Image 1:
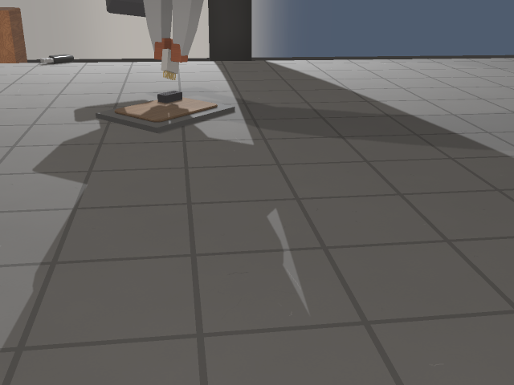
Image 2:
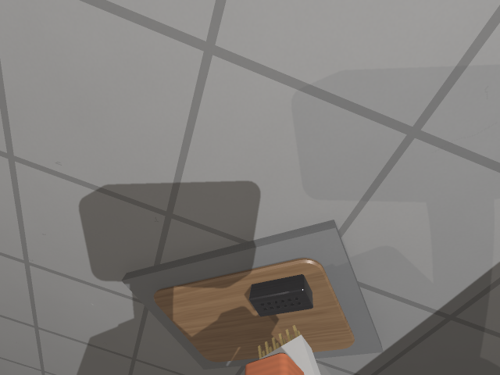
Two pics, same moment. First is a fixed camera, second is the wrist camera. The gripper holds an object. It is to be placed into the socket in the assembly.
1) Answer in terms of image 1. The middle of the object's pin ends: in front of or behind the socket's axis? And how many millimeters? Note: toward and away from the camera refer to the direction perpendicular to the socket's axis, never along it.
0.0 mm
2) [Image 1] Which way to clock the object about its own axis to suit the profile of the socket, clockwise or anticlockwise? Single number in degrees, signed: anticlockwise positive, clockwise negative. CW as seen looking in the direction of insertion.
-8
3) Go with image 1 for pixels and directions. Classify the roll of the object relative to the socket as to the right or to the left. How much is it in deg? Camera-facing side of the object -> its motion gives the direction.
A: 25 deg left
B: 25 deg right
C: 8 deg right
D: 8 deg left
C
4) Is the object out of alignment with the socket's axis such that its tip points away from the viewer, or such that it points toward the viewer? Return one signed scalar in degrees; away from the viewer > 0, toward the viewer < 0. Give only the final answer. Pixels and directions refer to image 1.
-19
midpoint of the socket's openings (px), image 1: (169, 92)
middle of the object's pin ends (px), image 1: (169, 78)
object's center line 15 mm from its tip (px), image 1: (170, 61)
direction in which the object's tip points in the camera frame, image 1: [-0.08, 1.00, 0.03]
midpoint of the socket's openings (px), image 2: (280, 304)
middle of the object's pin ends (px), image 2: (278, 339)
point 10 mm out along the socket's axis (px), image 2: (279, 331)
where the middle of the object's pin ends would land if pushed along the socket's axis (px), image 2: (280, 304)
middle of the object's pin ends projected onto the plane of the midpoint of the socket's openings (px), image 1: (169, 92)
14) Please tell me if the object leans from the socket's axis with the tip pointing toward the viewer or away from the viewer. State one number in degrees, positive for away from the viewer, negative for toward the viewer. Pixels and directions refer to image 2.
16
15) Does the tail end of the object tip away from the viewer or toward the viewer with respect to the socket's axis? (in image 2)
toward
